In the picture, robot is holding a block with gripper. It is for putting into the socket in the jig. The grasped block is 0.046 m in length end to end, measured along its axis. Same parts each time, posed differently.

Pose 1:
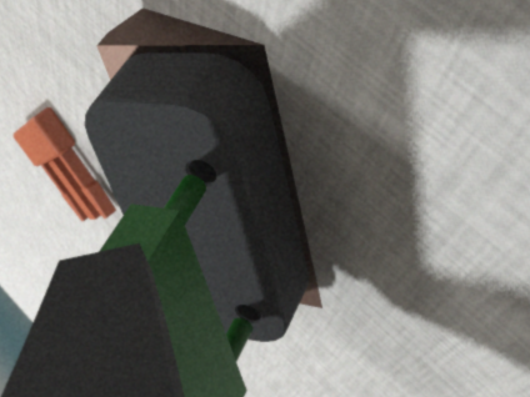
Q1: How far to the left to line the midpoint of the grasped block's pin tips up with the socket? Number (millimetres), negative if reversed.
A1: 0

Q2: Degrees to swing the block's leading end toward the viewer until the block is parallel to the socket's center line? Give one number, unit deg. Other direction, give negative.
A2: 0

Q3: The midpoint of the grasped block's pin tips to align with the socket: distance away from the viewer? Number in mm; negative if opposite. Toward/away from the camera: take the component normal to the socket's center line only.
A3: 0

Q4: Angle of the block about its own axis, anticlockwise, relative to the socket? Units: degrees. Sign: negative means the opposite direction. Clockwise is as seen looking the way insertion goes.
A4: 0

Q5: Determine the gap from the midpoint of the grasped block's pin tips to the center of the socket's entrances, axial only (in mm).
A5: 3

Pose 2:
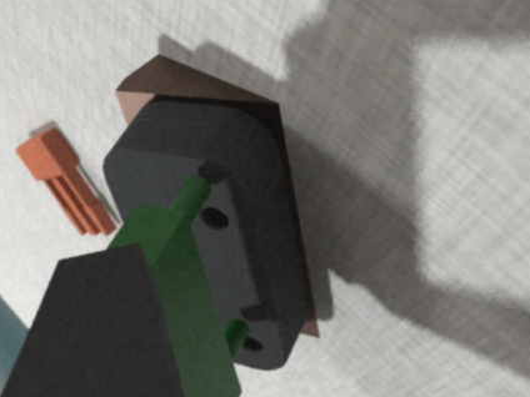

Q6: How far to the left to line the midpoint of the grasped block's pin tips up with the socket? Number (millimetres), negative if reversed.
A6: -5

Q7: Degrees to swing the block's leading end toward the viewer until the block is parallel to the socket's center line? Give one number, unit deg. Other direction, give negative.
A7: 1

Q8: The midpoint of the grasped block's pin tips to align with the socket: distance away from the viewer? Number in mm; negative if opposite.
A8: 10

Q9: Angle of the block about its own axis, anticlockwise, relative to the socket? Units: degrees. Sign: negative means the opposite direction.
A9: 0

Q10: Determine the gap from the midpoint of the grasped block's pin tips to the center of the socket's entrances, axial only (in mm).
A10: 2

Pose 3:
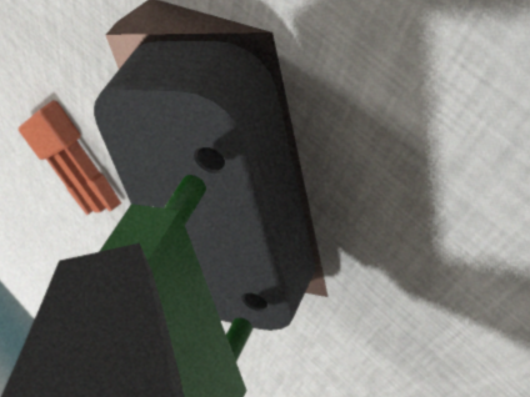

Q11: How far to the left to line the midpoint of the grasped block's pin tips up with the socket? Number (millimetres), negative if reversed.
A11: 0

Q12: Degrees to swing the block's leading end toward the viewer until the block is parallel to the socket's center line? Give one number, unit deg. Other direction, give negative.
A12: 0

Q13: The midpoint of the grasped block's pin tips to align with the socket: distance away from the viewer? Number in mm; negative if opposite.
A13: 0

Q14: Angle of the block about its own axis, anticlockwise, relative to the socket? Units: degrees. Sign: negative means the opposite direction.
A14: 0

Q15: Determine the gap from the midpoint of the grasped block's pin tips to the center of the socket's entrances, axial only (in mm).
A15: 6

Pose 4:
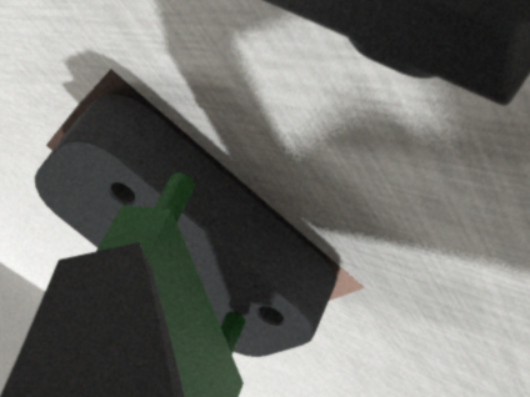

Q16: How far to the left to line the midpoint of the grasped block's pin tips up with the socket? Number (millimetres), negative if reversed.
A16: 3

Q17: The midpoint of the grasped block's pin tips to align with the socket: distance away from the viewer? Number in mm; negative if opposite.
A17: 6

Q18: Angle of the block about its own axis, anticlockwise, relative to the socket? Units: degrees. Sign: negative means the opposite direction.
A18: -38

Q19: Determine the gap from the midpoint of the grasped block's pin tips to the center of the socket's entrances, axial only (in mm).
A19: 2

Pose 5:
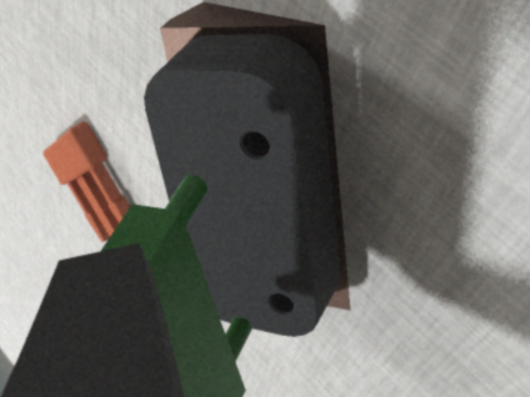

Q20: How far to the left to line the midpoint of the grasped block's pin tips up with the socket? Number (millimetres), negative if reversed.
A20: -5

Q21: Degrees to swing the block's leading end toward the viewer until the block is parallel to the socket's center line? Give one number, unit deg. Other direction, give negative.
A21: -7

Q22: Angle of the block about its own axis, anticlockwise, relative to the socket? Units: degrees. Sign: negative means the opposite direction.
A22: -1

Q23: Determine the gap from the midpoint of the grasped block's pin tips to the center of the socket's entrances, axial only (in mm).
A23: 14

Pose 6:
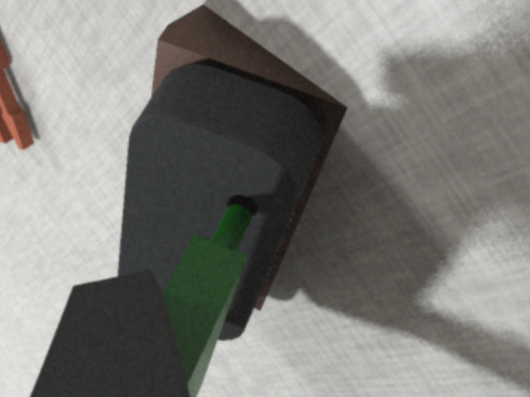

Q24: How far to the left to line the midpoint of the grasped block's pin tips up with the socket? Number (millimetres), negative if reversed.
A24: 0

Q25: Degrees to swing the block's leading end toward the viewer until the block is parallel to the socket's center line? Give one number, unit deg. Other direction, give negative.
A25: 0

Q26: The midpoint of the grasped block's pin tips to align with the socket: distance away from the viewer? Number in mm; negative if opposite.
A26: 0

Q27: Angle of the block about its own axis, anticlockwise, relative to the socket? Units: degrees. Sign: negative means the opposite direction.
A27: 0

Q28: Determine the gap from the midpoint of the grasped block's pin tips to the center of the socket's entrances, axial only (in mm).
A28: 2
